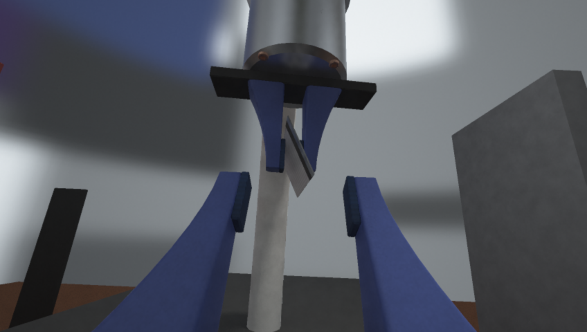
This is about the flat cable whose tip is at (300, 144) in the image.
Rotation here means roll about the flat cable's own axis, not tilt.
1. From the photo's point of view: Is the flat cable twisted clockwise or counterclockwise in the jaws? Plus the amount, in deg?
25° counterclockwise

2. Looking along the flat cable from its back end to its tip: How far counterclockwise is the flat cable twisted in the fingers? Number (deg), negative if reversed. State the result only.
-25
